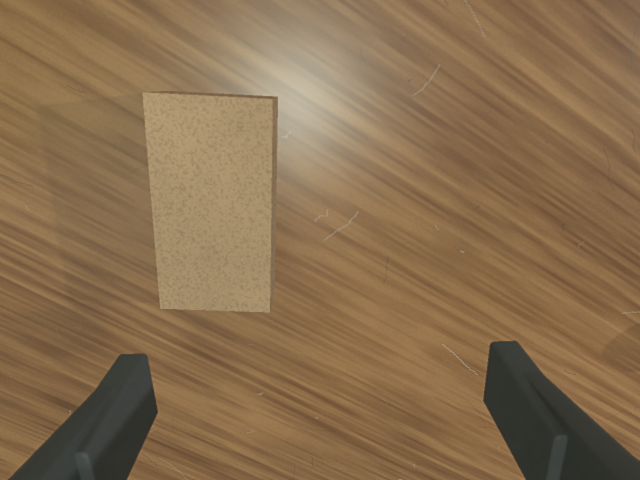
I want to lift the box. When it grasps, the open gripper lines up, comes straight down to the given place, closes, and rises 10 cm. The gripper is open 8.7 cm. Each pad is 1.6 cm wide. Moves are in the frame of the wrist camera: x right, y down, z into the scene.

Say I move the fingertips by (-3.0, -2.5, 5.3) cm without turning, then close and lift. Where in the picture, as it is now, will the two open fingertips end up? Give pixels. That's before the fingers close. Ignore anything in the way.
(126, 274) and (354, 266)

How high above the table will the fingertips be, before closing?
1.4 cm

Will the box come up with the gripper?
Yes

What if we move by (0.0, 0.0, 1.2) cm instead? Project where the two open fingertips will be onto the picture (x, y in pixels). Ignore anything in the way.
(169, 371) and (470, 361)

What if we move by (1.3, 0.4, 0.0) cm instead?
(202, 399) and (534, 387)
